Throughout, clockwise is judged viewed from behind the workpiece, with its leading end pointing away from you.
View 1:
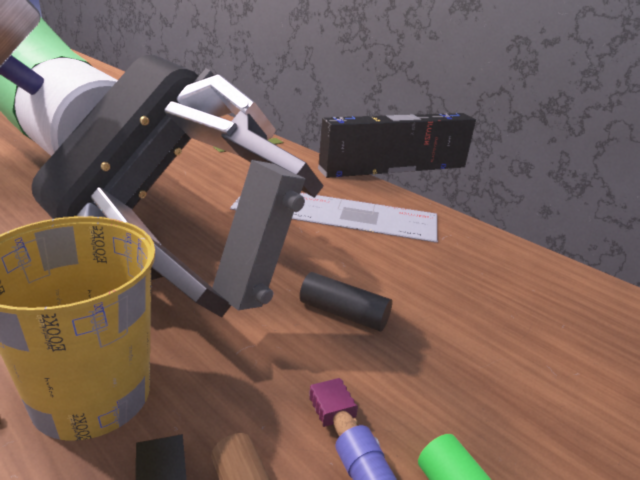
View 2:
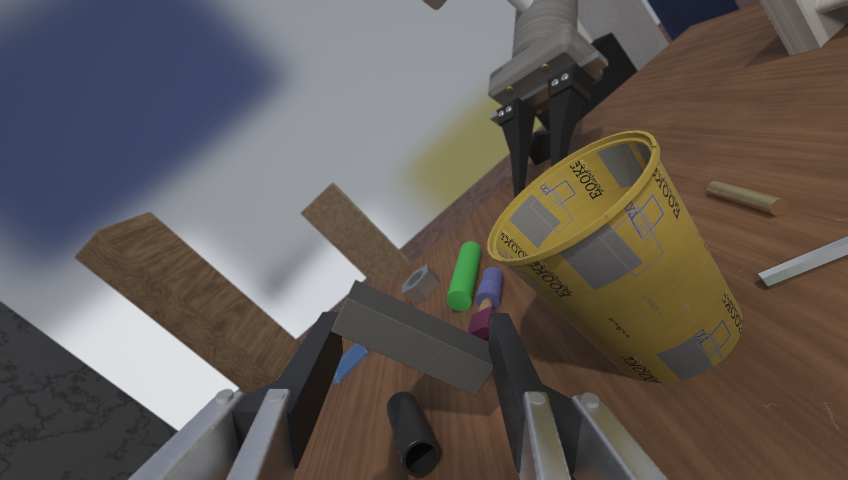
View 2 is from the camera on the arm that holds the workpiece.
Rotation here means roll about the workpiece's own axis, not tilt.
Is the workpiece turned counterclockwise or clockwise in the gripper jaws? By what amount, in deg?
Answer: Clockwise, 28°
